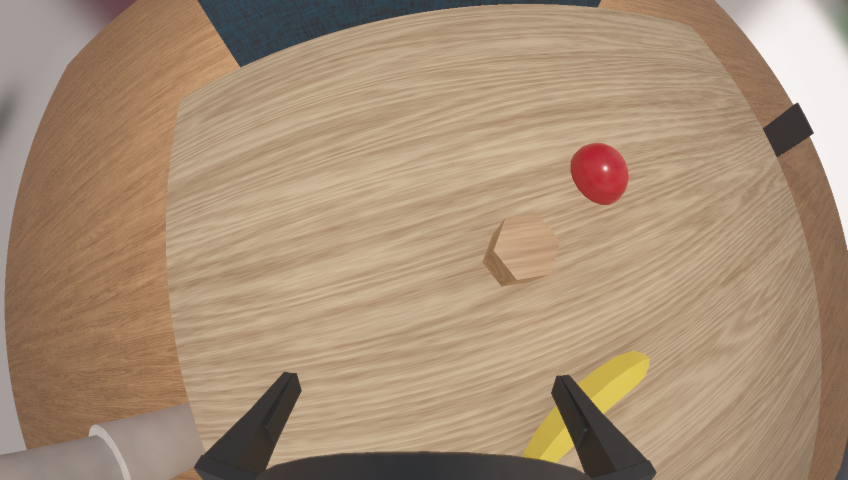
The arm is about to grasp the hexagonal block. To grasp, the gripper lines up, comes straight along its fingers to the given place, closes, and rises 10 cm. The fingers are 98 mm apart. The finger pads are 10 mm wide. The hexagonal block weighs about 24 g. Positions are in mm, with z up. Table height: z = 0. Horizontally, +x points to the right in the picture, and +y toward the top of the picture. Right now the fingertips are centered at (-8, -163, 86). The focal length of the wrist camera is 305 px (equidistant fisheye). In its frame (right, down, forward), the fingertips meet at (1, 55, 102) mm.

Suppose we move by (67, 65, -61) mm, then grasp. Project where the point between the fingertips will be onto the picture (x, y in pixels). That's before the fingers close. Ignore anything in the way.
(536, 251)

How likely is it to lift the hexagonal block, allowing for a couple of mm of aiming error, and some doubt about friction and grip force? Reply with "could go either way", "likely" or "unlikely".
likely

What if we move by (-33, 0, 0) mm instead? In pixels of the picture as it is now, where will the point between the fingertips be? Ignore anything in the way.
(337, 387)

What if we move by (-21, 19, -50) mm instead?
(386, 333)
